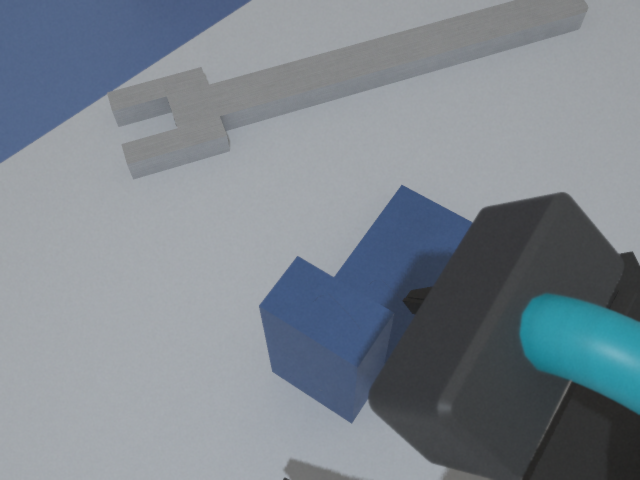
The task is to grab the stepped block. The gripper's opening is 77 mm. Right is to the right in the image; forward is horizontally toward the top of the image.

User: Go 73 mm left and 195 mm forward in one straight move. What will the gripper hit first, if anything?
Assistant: The stepped block
